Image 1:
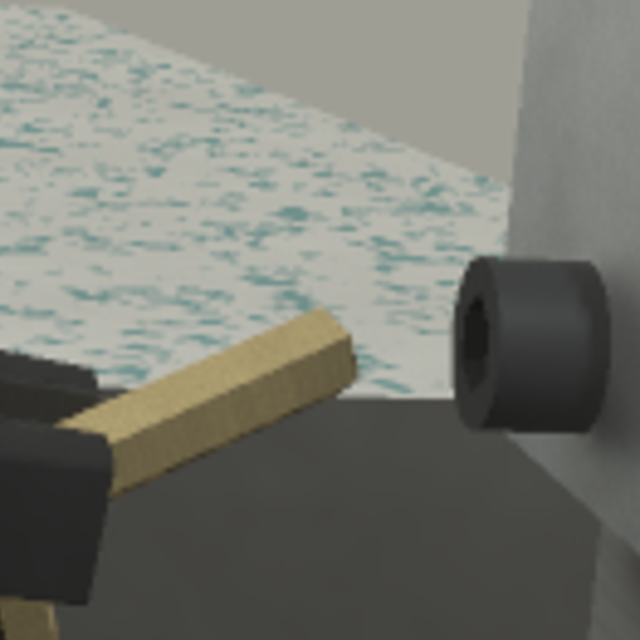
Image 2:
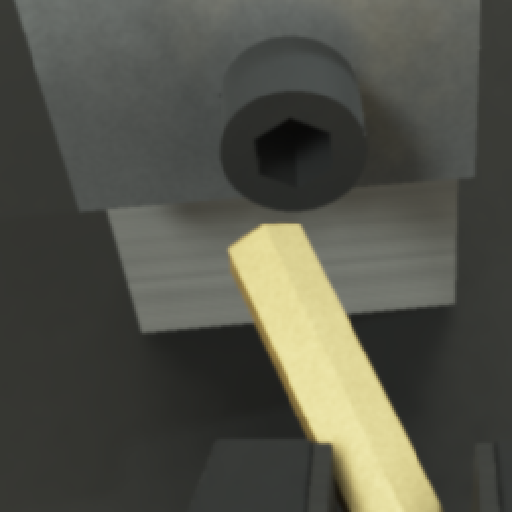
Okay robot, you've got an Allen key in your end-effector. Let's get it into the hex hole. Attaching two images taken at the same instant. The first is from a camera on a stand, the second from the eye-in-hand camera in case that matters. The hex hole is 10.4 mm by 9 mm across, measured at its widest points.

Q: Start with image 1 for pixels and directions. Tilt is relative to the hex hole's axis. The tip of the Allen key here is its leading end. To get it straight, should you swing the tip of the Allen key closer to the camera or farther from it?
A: closer

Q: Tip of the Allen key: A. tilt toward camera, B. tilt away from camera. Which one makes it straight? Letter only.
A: A

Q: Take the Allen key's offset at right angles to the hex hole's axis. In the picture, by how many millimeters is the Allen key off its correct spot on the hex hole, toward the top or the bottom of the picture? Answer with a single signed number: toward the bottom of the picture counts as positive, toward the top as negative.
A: +1.0 mm

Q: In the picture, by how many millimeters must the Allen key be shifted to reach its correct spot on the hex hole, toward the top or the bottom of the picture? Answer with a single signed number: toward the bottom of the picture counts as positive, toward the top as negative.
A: -1.0 mm

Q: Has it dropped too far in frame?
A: Yes

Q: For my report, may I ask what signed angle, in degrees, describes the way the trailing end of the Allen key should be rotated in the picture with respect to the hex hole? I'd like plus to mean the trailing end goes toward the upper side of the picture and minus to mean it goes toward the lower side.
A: +23°

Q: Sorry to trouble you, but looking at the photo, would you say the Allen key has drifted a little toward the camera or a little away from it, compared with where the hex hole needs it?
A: away

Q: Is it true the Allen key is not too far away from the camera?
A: No

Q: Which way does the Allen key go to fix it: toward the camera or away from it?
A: Toward the camera, 4.5 mm.
